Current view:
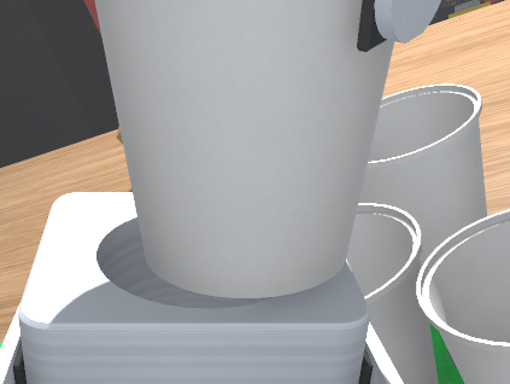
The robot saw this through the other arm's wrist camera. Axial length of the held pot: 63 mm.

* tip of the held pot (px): x=244, y=249
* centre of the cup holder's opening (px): x=202, y=251
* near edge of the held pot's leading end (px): x=244, y=298
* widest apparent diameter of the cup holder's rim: 213 px
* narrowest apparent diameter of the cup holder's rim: 100 px
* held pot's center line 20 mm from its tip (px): x=245, y=142
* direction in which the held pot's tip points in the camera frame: [0.04, 0.88, 0.48]
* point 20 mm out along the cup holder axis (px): x=205, y=148
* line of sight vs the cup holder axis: 62°
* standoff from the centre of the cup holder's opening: 1 mm
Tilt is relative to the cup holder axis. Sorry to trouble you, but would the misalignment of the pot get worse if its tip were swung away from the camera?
No
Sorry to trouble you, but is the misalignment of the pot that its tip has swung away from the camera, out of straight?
No
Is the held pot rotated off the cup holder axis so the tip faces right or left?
right
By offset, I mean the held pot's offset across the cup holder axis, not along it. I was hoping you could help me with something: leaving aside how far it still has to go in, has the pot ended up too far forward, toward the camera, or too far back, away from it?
forward
